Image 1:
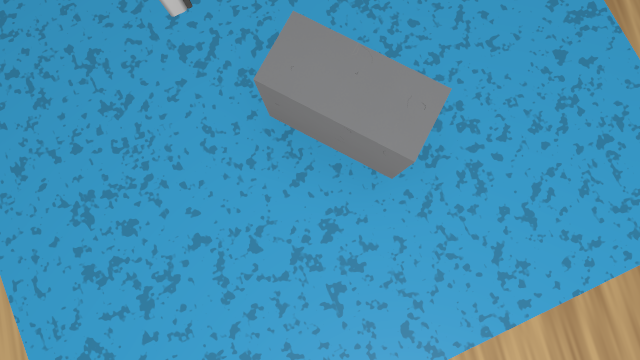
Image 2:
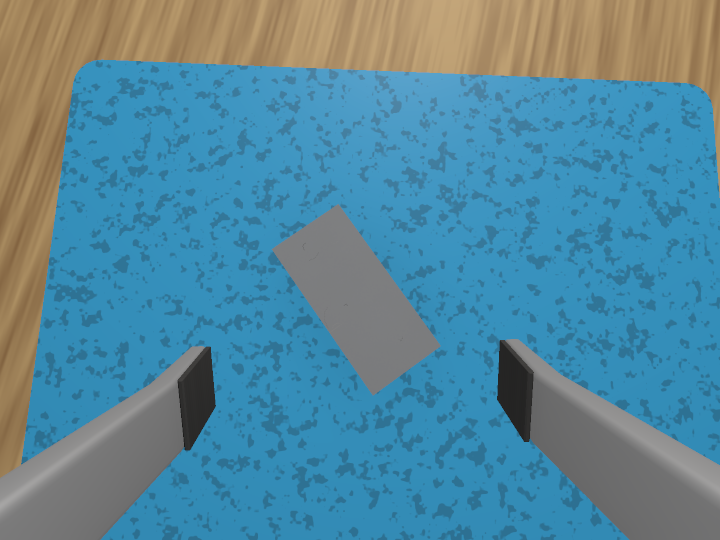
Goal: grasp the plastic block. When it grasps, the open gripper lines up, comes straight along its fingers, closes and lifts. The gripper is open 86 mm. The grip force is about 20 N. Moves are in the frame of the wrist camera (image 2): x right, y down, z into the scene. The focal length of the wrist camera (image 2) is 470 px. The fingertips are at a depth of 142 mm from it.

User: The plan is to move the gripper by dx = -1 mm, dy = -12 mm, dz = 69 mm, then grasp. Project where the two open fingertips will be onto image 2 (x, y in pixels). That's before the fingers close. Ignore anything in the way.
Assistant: (259, 315) and (450, 311)

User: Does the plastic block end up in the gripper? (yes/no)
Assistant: yes
